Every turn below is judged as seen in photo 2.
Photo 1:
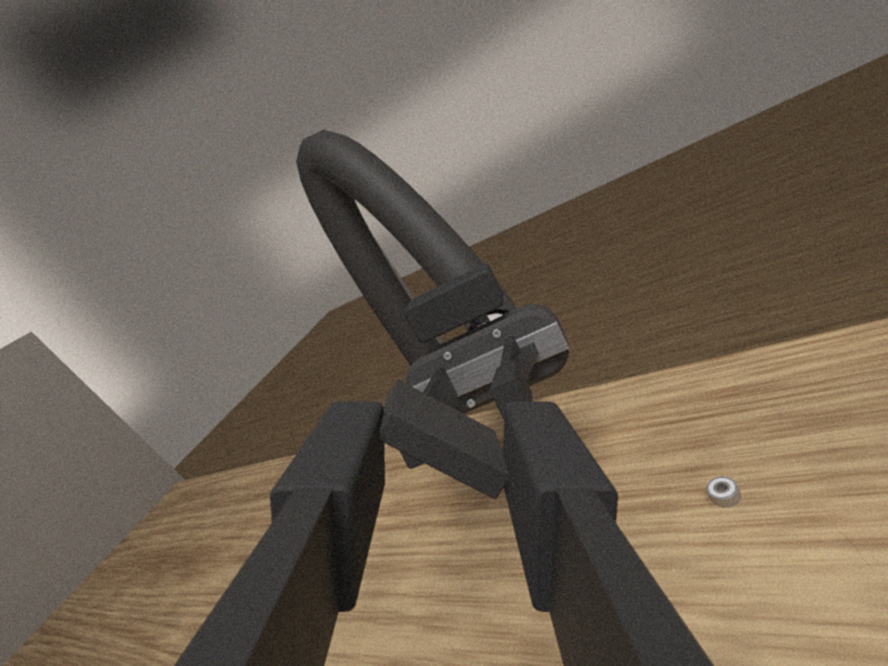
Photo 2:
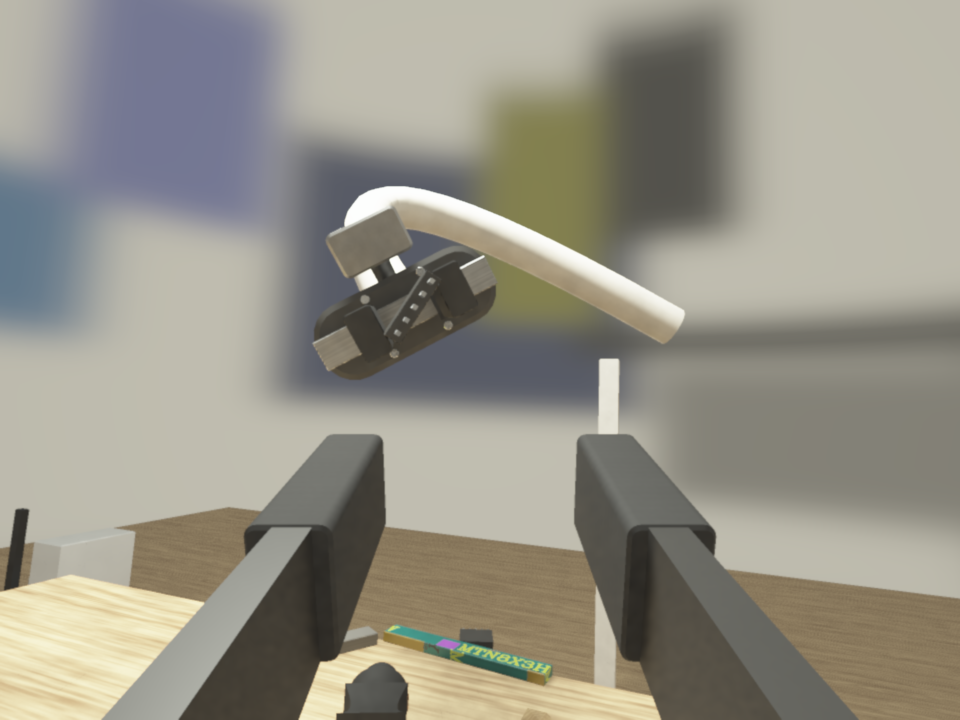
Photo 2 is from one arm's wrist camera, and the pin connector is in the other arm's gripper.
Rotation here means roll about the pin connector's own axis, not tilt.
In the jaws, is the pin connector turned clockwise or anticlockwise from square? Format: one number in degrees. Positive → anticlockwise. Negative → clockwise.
29
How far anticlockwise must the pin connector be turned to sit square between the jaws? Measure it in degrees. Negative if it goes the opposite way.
-29
